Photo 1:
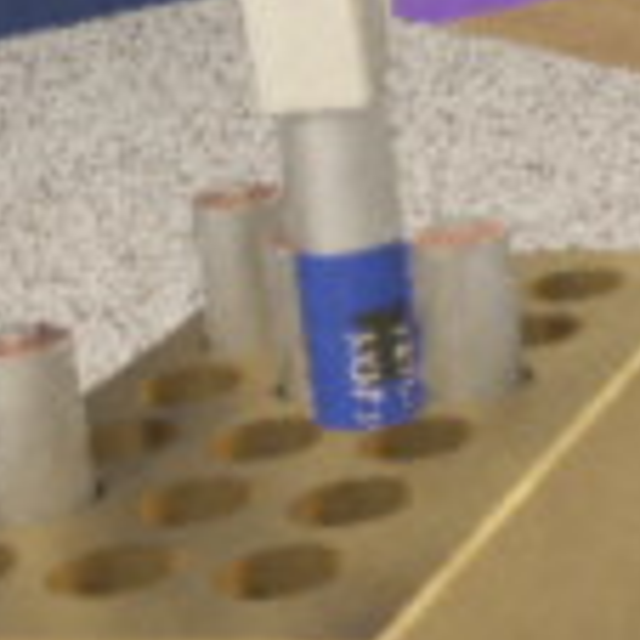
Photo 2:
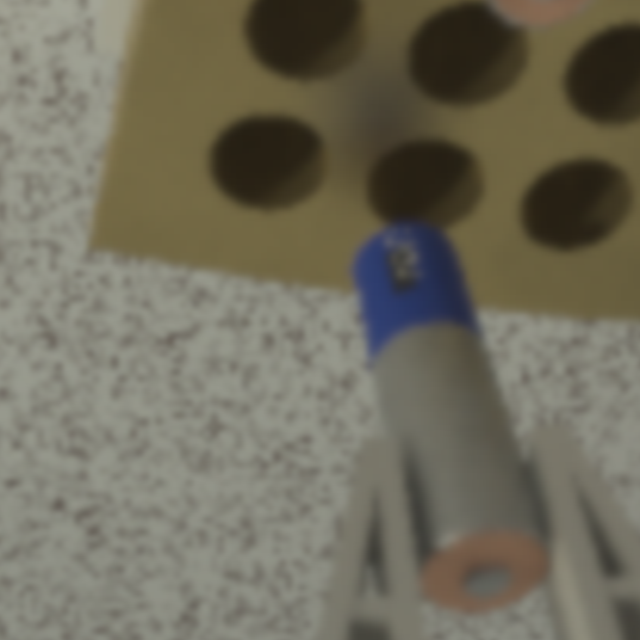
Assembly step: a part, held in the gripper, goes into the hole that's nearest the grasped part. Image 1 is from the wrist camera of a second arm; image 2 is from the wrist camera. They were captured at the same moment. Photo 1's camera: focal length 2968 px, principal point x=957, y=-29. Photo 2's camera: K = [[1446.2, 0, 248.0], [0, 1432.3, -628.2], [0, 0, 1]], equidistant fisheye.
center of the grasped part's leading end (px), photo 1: x=370, y=415
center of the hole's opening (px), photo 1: x=353, y=501
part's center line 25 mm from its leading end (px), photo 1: x=337, y=157
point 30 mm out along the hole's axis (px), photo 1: x=314, y=200
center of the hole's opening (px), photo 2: x=425, y=187
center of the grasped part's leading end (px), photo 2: x=405, y=263
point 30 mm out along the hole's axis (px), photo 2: x=463, y=362
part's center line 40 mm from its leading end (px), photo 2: x=476, y=539
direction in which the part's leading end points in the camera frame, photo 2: [-0.04, 0.01, 1.00]
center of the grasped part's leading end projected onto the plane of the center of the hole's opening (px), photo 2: x=396, y=213
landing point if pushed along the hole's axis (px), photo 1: x=382, y=509

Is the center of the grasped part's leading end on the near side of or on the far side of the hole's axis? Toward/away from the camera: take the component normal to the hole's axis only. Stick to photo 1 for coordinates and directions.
near side

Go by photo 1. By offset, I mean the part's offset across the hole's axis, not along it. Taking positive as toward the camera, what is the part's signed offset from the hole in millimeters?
+3.6 mm

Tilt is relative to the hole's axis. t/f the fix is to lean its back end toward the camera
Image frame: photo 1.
true

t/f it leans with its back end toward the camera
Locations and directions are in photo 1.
false
